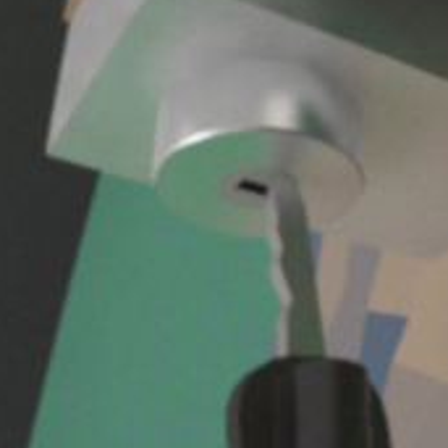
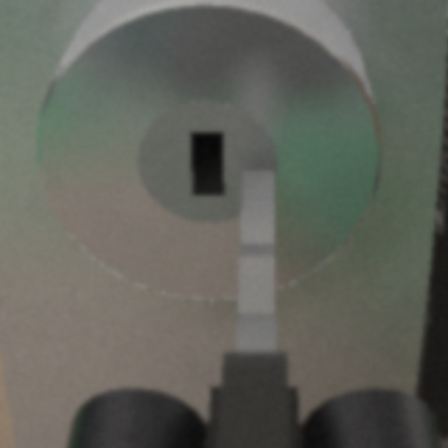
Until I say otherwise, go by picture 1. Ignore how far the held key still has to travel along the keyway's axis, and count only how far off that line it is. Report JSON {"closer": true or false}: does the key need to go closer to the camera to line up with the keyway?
{"closer": false}
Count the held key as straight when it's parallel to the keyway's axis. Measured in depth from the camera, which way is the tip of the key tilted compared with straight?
Toward the camera
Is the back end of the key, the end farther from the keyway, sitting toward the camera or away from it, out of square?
Away from it
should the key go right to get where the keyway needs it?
no
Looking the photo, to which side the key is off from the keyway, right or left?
Right
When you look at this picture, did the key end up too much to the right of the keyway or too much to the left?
right
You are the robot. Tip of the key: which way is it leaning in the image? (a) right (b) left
b
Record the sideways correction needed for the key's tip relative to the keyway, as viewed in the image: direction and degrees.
Right, 7°
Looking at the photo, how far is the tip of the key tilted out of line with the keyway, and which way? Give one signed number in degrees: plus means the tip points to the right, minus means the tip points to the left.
-7°
